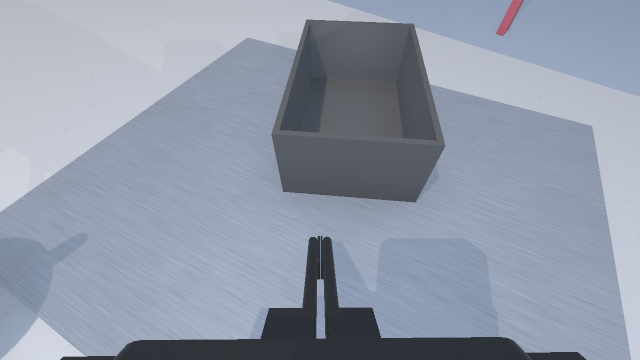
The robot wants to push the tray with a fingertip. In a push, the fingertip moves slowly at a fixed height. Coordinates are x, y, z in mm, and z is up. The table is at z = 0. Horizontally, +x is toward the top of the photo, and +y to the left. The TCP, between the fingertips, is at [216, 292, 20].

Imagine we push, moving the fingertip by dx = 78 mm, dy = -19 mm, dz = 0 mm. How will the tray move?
It slides along with almost no turn.

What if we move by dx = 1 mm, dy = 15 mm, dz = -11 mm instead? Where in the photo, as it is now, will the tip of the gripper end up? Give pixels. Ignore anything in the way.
[296, 249]

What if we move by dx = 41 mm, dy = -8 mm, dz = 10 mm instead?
[332, 177]

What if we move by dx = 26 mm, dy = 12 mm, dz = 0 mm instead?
[301, 205]

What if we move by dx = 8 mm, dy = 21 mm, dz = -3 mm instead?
[286, 233]

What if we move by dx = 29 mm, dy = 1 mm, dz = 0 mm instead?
[319, 200]

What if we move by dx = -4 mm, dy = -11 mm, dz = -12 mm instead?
[337, 257]
